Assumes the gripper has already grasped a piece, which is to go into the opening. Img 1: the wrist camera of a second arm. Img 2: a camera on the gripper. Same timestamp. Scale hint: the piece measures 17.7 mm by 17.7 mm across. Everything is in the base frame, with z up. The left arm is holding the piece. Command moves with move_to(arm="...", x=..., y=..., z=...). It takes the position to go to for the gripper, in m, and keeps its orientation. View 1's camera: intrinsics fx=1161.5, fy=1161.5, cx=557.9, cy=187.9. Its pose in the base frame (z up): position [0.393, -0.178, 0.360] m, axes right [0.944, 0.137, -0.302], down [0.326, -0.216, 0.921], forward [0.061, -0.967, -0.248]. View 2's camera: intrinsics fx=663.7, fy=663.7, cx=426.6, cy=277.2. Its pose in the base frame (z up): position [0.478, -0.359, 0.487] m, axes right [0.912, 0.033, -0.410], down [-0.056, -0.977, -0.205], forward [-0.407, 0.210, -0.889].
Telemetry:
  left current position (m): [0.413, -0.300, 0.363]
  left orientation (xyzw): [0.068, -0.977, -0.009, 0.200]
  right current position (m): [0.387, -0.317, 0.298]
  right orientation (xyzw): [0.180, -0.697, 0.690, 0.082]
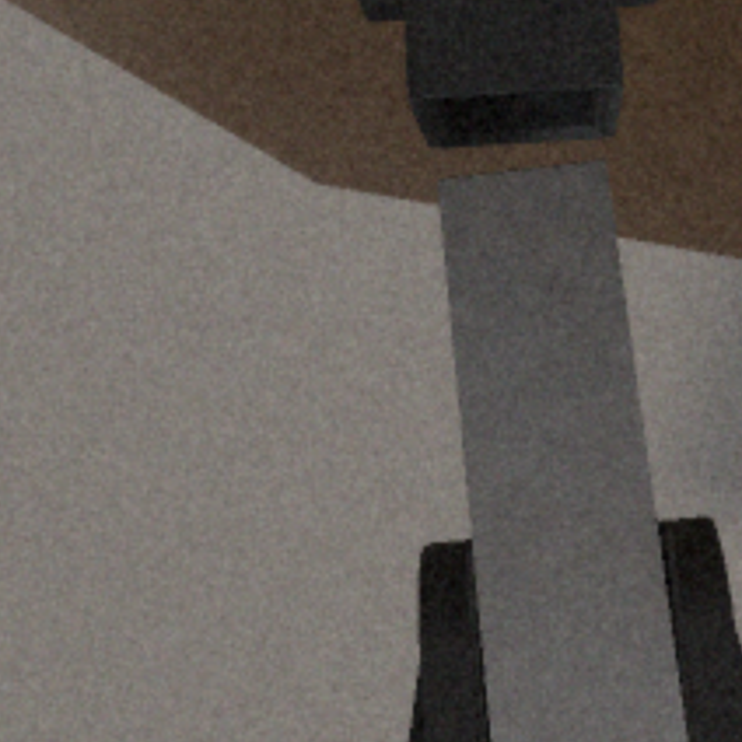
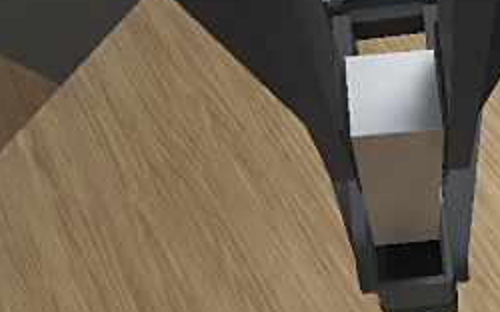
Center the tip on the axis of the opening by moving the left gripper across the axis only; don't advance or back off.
move_to(arm="left", x=0.414, y=-0.307, z=0.363)
